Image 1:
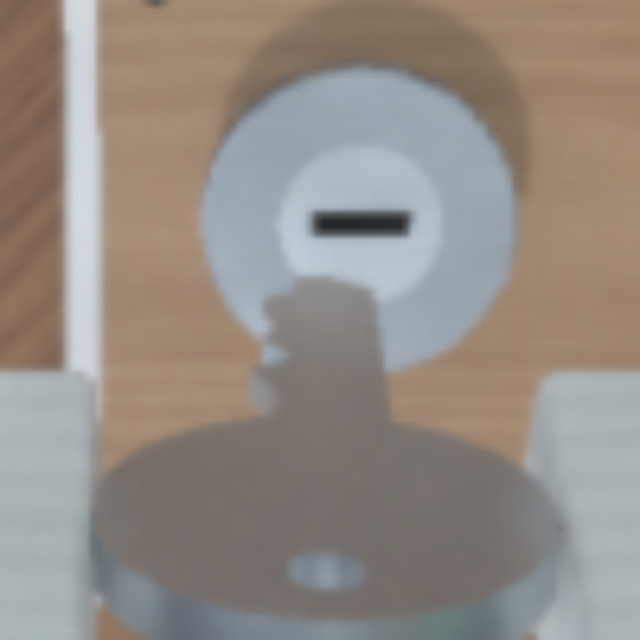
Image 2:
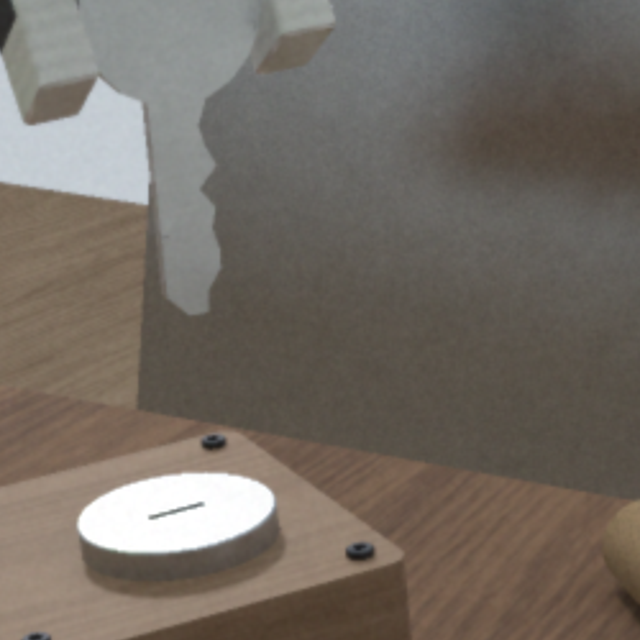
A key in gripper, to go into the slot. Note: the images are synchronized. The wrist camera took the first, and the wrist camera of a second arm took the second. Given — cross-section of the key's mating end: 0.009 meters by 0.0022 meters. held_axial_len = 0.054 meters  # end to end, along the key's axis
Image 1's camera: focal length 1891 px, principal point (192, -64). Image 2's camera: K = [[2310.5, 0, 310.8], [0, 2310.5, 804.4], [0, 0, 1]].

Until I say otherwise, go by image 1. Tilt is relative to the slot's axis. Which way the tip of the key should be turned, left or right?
It should be turned to the left.
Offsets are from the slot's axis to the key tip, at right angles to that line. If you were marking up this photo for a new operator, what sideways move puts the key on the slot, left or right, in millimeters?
Right, 5.0 mm
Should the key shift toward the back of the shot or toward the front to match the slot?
Toward the back
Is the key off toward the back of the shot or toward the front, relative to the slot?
Toward the front
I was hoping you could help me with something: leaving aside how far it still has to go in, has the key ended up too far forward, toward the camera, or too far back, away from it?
forward
